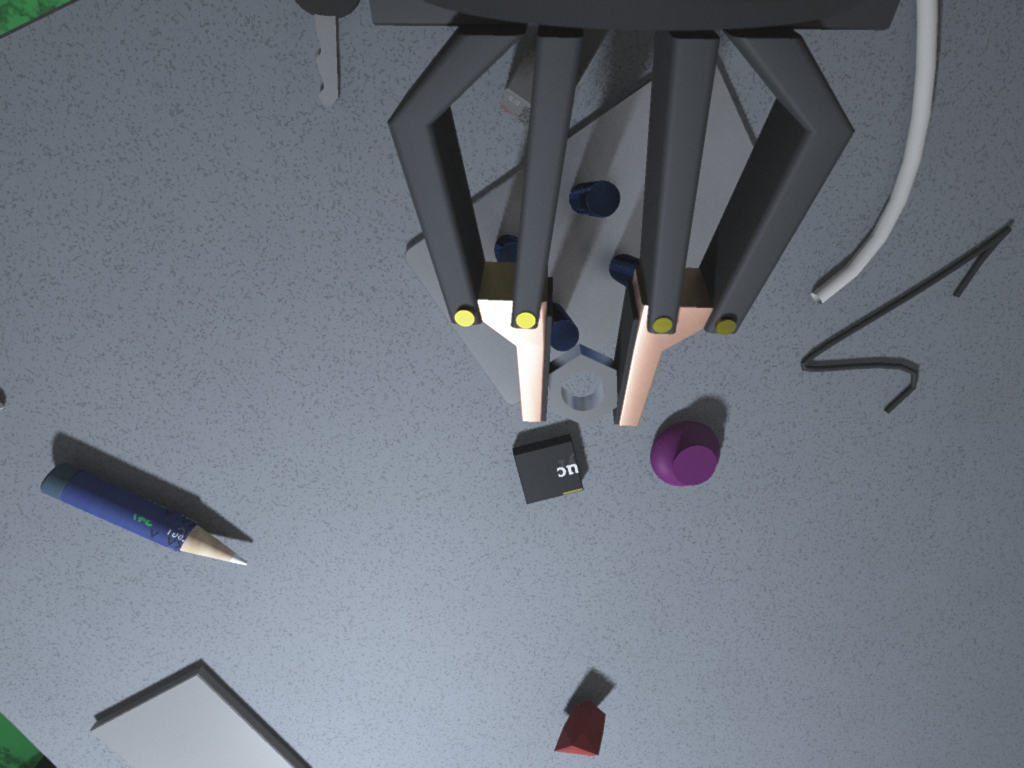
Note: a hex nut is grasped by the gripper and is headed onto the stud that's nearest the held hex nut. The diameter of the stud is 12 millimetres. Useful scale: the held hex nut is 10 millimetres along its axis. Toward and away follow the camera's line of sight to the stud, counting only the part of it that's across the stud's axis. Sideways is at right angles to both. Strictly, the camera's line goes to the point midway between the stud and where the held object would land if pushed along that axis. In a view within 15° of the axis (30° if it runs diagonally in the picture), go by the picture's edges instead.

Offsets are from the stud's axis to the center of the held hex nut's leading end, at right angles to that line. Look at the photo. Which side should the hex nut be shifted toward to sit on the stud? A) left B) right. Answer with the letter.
B
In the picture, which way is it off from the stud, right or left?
left
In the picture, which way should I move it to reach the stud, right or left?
right
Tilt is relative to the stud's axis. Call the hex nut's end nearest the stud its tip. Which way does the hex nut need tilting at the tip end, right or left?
Left
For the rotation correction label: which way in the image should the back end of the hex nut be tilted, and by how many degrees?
Right, 8°
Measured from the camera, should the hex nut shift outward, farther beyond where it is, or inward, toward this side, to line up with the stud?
Inward
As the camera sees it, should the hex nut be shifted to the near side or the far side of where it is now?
the near side
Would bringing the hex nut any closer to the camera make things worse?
No
